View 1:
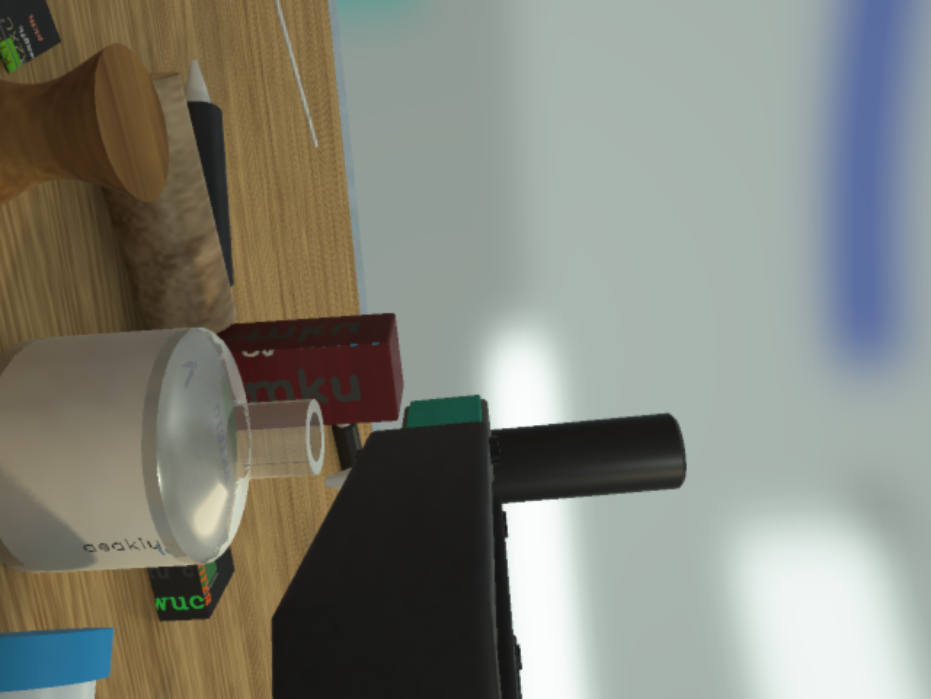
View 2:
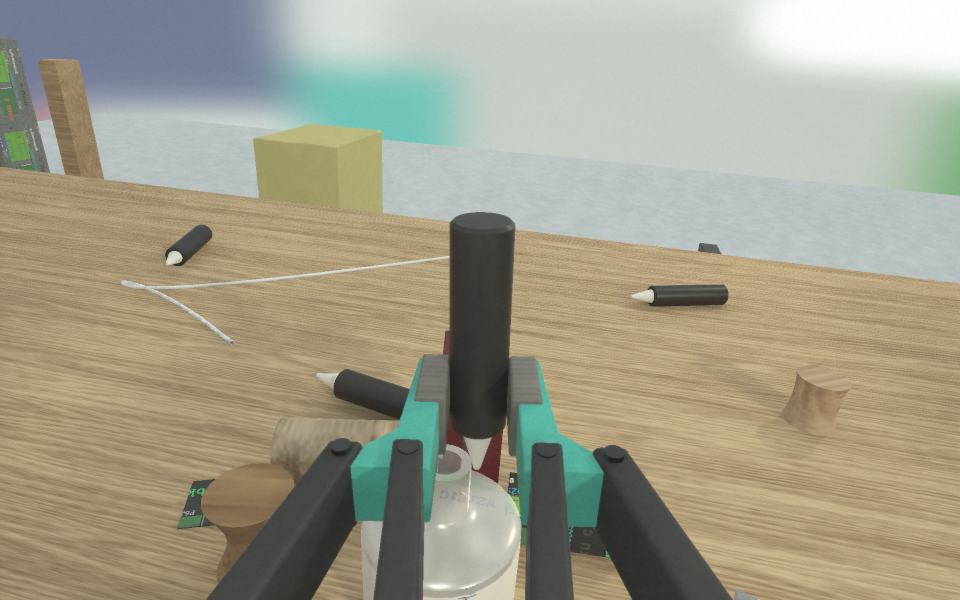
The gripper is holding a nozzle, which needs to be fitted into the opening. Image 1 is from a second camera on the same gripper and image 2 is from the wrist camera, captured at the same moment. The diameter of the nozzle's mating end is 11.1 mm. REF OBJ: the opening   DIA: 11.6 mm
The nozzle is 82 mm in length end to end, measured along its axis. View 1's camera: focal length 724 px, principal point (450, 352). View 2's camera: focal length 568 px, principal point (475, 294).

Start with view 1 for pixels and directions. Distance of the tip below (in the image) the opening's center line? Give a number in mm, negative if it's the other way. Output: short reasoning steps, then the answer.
Tip at (326, 481), opening at (315, 436)
Gap along the axis ≈ 1.5 mm
Pushed straight in, it lands at (320, 482)
Its miss has a component of 45.7 px toward the bottom of the picture
Scale that way ≈ 4.3 px/mm
Offset = 45.7 / 4.3 = 10.6 mm
=> 10.6
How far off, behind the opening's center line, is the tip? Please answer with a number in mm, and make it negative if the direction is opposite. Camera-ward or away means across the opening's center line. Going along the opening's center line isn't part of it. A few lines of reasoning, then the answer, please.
View 1: tip at (326, 481), opening at (315, 436)
View 2: tip at (476, 467), opening at (444, 462)
Let g be the gap along the axis, d the offset away from view 1's camera, and s the offset downward in view 1
s ≈ 10.6 mm
In view 1 it looks 2.0 mm out along the axis: 0.97 g + 0.23 d - 0.01 s = 2.0
In view 2 it looks 10.4 mm across the axis (right is positive): 0.56 d + 0.83 s = 10.4
Solving: g = 1.5 mm, d = 2.9 mm
=> 2.9
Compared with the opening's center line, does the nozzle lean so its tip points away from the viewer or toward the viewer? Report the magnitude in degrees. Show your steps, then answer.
If it were straight, the nozzle would be seen about 77° from end-on
It's seen about 76° from end-on
Its tail end leans 77 - 76 = 1° toward the viewer, so its tip points away from the viewer
=> 1° away
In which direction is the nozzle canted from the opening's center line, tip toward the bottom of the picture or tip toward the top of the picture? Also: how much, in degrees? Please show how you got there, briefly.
Tip at (326, 481)
50 mm back along its center line: (538, 462)
If it were straight, that would be at (538, 469)
The difference has a component of 7.1 px toward the top of the picture
At about 4.37 px/mm, that's 7.1 / 4.37 = 1.6 mm
Its tail end leans asin(1.6 / 50) = 2° that way, so its tip points toward the bottom of the picture
=> 2° down
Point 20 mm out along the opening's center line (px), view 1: (400, 431)
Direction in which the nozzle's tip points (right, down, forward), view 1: [-0.99, 0.10, 0.06]
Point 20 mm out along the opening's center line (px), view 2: (446, 411)
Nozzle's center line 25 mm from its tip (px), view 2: (478, 402)
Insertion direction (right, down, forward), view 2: [-0.06, 0.91, 0.41]
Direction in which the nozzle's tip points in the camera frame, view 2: [-0.02, 0.91, 0.41]
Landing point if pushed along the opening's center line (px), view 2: (476, 470)
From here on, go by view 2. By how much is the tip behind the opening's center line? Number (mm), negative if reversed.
-3.3
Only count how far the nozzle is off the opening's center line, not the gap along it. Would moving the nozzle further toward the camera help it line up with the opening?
No
